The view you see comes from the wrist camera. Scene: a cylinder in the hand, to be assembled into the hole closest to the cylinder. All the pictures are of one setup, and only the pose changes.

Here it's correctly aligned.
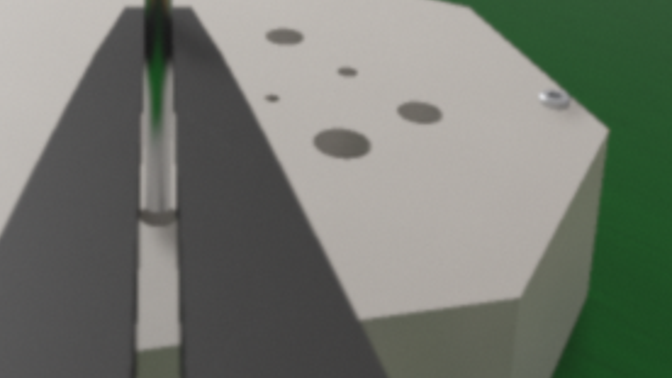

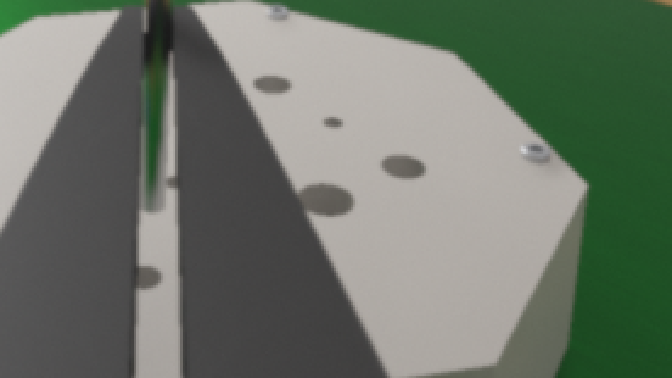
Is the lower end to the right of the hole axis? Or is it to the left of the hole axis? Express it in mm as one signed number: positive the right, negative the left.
1.4
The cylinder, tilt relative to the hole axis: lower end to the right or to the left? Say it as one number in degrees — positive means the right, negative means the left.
-2
